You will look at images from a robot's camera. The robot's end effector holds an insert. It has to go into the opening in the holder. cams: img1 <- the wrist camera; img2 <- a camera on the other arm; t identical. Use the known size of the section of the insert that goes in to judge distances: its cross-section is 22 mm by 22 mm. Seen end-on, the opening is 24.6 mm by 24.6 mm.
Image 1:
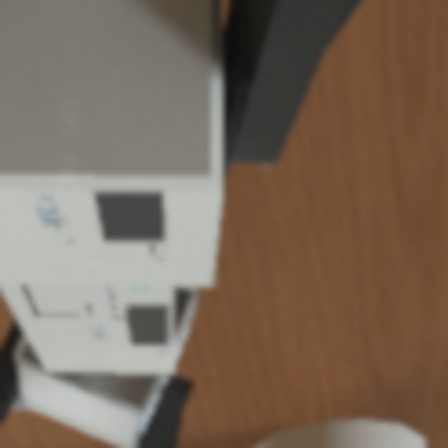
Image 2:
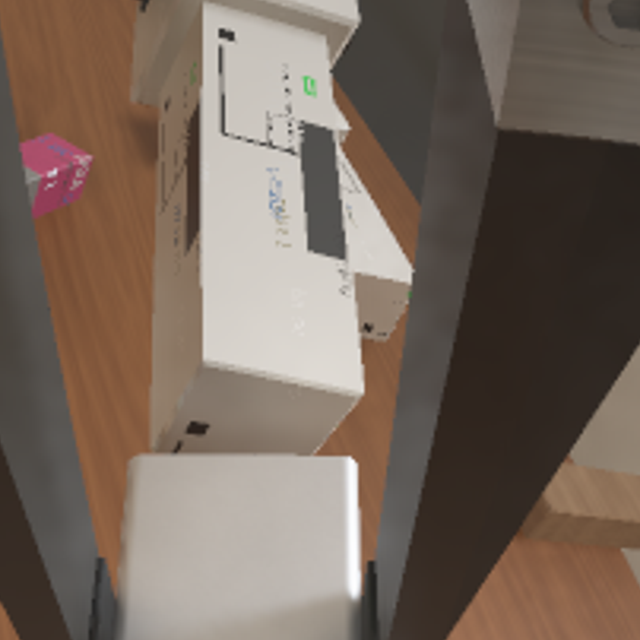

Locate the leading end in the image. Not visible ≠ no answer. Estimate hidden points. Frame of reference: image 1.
[111, 310]
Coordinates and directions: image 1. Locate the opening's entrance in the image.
[107, 324]
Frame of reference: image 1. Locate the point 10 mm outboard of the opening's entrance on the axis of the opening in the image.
[109, 309]
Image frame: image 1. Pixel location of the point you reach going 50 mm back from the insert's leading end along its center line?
[93, 229]
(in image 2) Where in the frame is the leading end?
[253, 425]
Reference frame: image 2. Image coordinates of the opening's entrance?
[244, 518]
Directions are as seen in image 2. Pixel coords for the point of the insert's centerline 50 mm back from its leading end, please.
[244, 172]
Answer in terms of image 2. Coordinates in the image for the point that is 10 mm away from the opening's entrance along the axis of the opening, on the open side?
[246, 456]
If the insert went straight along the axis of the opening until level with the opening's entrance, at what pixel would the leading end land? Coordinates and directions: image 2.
[250, 513]
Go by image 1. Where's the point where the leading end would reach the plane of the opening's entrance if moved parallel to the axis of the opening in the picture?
[109, 332]
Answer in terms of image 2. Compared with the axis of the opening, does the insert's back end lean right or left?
Left
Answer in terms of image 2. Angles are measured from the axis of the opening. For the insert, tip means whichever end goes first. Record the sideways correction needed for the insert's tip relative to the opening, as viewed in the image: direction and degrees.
Left, 3.3°
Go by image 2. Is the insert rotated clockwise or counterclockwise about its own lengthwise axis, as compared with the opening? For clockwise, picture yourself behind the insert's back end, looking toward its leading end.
Counterclockwise
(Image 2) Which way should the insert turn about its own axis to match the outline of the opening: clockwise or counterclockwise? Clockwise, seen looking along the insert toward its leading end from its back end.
Clockwise
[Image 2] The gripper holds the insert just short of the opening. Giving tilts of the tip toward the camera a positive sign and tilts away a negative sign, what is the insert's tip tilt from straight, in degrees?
-4.5°
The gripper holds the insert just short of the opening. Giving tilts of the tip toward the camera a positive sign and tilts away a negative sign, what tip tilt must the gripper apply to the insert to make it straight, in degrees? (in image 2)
+4.5°
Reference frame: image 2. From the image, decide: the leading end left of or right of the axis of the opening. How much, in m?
Right, 0.0008 m
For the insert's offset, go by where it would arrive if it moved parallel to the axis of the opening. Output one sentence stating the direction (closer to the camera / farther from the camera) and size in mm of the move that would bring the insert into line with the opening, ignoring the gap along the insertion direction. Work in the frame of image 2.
Move it 1.3 mm farther from the camera.
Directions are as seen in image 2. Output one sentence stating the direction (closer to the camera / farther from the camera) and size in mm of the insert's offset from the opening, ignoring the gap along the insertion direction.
The insert is 1.3 mm closer to the camera.
